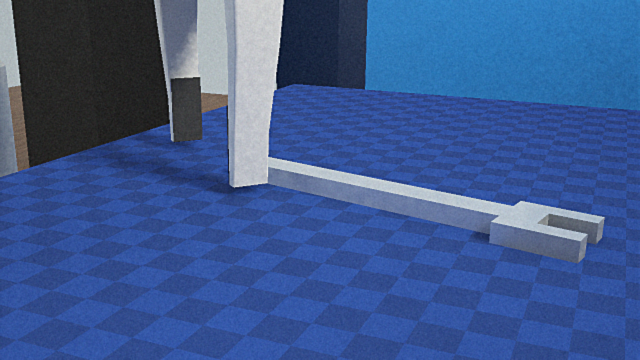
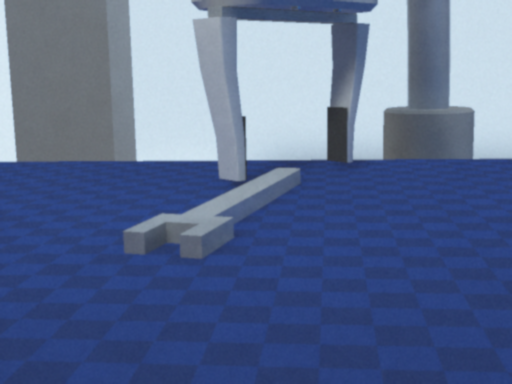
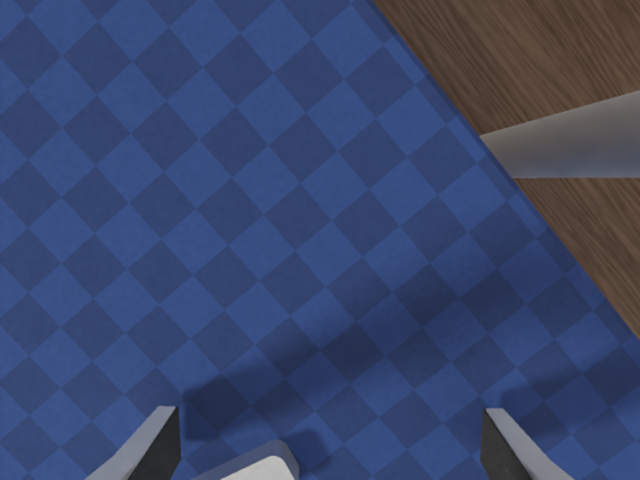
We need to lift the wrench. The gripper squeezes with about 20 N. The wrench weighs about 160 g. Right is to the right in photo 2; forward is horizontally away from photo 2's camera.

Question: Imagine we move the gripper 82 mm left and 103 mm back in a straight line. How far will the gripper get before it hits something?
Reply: About 52 mm
